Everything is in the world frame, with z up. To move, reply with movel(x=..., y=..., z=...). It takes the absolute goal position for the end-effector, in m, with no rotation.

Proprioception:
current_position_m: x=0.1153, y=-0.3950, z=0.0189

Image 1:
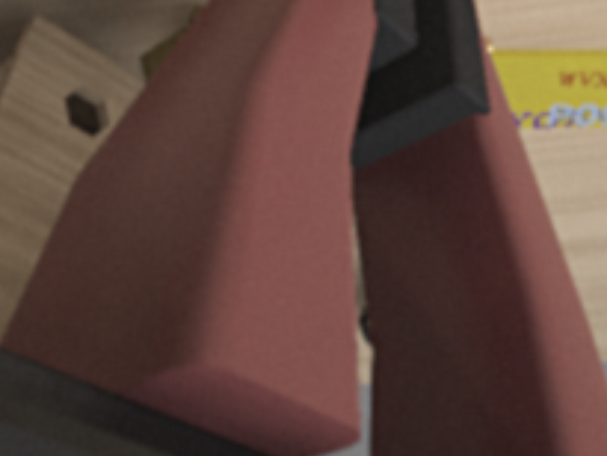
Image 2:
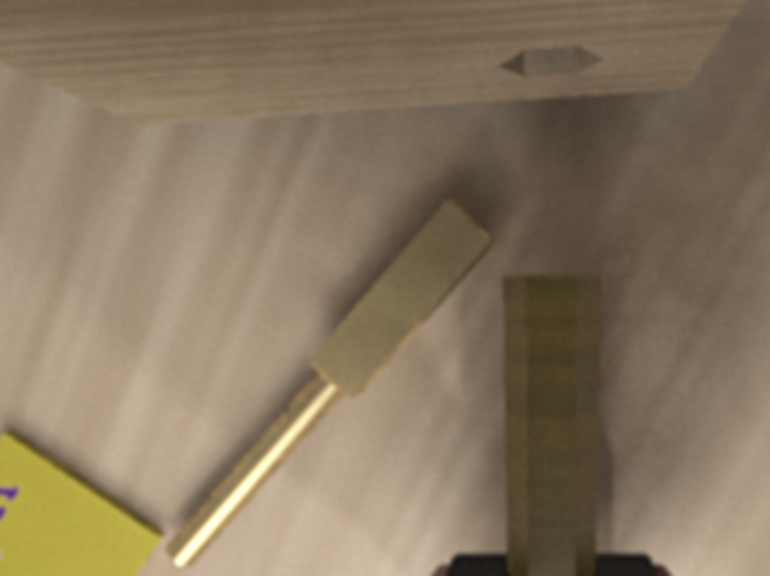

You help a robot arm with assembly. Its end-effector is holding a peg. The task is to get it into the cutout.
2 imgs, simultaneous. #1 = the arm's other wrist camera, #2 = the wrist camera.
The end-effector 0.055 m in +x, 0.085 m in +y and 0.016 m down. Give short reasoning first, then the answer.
Now at x=0.1153, y=-0.3950, z=0.0189
Move by x=0.0550, y=0.0850, z=-0.0160
x: 0.1153 + 0.0550 = 0.1703
y: -0.3950 + 0.0850 = -0.3100
z: 0.0189 - 0.0160 = 0.0029
=> movel(x=0.1703, y=-0.3100, z=0.0029)
